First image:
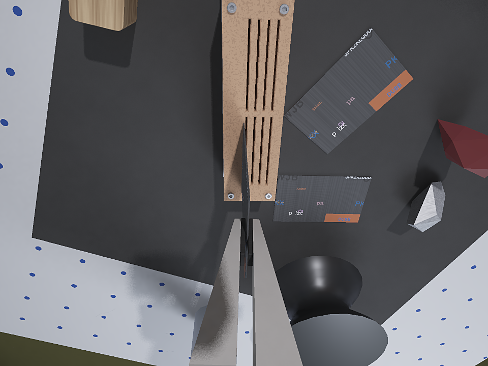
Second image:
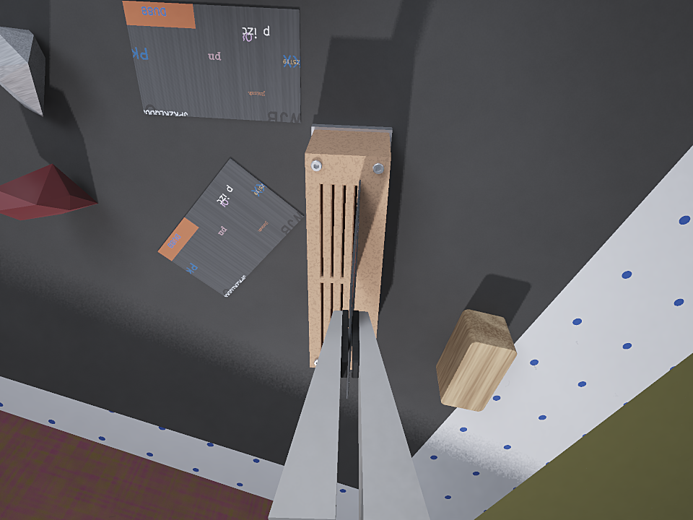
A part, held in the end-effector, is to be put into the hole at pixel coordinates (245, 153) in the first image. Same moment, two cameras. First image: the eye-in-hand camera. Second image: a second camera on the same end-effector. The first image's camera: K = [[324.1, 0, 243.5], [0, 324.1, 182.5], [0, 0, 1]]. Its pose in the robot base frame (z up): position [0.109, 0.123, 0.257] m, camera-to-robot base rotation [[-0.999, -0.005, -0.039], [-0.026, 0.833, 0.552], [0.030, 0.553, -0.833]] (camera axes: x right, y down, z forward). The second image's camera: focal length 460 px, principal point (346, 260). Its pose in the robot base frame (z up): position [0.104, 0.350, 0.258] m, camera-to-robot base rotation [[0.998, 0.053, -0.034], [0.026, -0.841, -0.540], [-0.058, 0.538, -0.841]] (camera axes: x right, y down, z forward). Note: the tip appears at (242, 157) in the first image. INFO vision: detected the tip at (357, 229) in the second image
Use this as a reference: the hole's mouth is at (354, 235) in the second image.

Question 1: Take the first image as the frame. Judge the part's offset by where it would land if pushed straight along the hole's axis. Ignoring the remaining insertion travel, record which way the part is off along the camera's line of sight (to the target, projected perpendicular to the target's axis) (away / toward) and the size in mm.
Away, 3.5 mm

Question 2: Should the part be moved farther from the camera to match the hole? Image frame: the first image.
No

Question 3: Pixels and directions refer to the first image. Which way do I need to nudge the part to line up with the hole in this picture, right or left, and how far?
Right, 2.0 mm

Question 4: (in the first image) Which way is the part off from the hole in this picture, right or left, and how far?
Left, 2.0 mm
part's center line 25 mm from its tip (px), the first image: (243, 176)
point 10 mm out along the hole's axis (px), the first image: (245, 160)
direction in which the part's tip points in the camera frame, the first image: [-0.03, -0.55, 0.83]
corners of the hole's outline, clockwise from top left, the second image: (354, 188), (357, 188), (353, 276), (351, 276)
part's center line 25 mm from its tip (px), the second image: (355, 255)
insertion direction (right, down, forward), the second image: [0.06, -0.54, 0.84]
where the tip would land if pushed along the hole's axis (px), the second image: (357, 229)
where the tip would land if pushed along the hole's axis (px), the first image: (242, 157)
